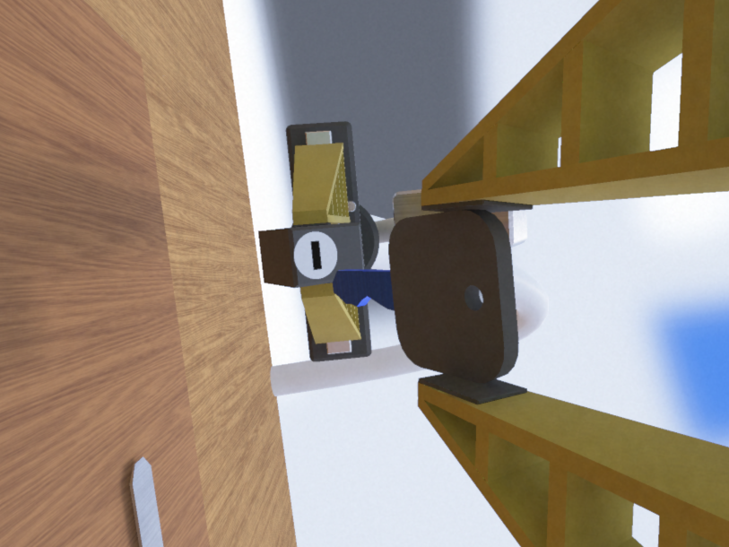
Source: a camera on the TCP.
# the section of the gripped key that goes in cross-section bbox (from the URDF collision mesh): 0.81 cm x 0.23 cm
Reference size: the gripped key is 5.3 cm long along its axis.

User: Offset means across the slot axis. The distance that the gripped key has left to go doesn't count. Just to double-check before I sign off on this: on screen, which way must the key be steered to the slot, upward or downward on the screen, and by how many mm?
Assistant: Upward, 7.9 mm
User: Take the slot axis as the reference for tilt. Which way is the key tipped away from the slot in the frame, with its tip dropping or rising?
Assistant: dropping
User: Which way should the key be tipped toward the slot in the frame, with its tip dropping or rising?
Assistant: rising
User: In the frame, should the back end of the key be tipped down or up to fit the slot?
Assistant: down
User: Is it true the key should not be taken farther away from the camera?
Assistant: No
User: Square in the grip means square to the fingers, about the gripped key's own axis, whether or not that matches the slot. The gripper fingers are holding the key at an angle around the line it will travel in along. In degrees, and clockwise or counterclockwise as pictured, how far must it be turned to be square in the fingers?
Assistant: 7 degrees, clockwise
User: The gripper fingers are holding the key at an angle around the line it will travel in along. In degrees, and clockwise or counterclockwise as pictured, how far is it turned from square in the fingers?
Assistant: 7 degrees, counterclockwise
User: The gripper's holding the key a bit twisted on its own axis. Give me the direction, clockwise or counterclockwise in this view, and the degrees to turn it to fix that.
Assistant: Clockwise, 7°
